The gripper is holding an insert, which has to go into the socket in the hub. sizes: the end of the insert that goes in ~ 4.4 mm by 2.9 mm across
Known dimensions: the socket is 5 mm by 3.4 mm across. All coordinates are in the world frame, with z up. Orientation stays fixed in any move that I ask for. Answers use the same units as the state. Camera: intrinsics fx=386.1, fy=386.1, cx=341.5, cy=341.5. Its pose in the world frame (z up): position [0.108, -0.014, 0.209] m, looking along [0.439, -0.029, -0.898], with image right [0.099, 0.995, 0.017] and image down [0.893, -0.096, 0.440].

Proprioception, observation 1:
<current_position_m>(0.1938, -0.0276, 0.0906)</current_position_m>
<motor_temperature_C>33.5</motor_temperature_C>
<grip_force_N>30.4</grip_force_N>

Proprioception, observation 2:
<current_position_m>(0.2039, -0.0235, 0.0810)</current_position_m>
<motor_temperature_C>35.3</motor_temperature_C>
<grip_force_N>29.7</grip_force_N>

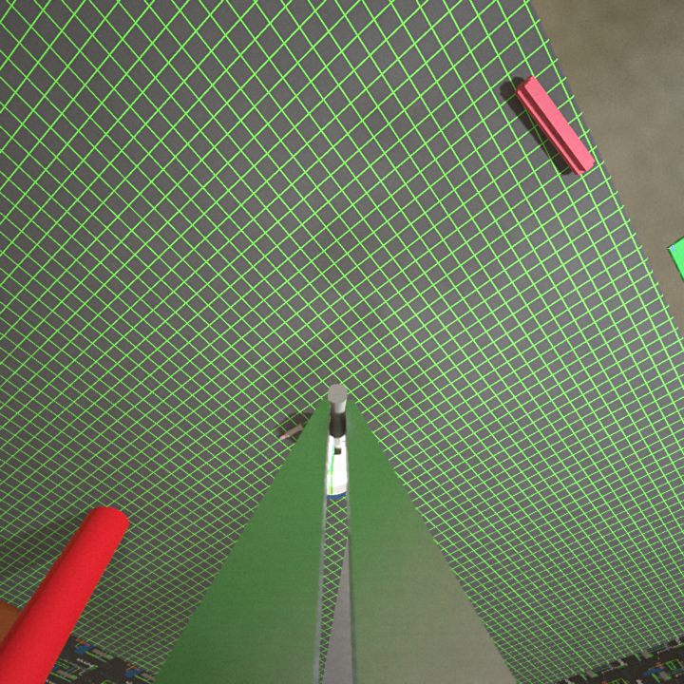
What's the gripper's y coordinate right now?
-0.0235
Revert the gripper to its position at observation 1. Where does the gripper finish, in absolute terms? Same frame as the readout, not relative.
(0.1938, -0.0276, 0.0906)
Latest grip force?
29.7 N
